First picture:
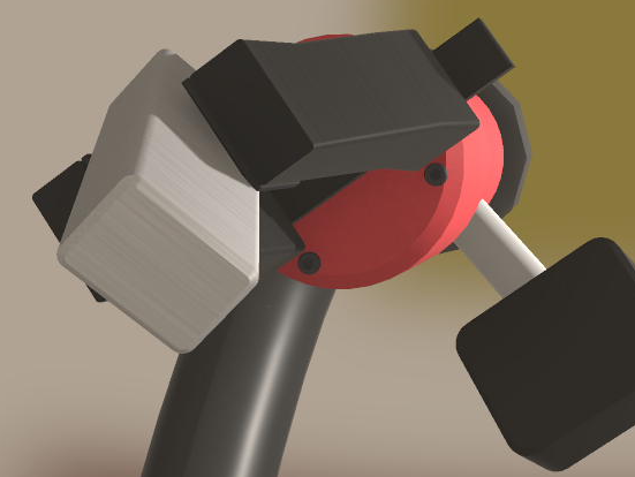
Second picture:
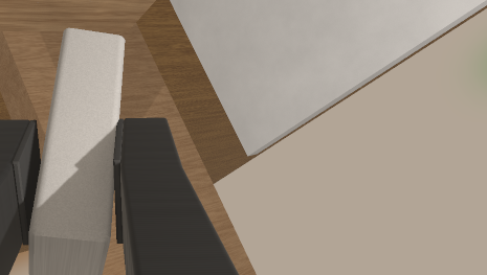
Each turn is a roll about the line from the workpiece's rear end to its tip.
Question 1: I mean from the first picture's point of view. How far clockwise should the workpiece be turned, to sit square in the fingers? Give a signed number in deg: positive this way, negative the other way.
9.9
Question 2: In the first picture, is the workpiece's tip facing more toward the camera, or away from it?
Toward
